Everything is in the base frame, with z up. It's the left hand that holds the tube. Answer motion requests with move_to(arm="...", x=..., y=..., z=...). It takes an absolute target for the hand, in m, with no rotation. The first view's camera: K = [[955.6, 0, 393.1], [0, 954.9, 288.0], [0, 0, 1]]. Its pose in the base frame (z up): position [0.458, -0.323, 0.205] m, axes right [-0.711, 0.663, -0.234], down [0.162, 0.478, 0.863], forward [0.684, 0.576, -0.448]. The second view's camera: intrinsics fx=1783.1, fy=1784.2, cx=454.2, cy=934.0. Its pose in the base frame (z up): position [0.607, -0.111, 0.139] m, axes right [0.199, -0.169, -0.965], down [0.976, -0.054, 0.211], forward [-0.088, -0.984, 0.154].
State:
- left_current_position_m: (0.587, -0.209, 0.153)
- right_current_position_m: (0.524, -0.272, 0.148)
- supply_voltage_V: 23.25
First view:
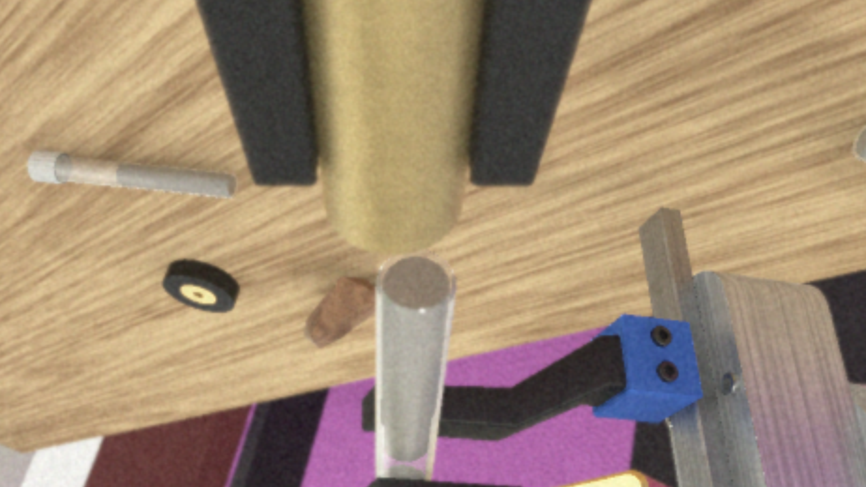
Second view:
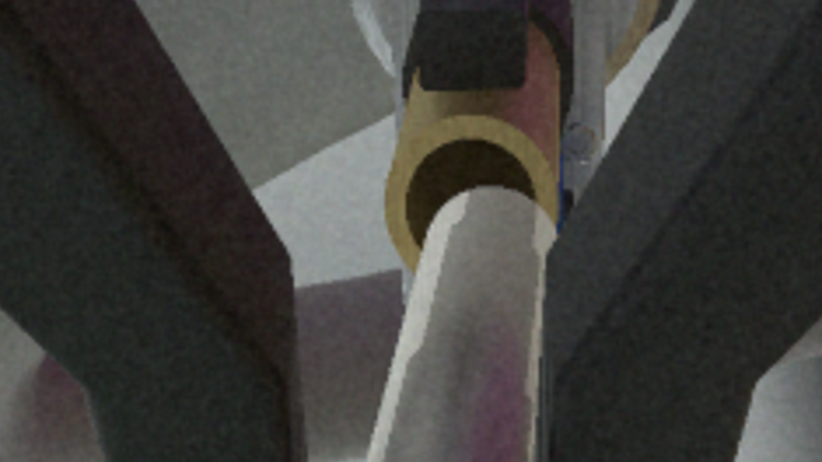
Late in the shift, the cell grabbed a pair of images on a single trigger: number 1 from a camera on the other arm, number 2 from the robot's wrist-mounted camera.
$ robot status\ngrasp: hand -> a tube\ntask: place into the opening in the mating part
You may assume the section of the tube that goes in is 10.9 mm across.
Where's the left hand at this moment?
(0.587, -0.209, 0.153)
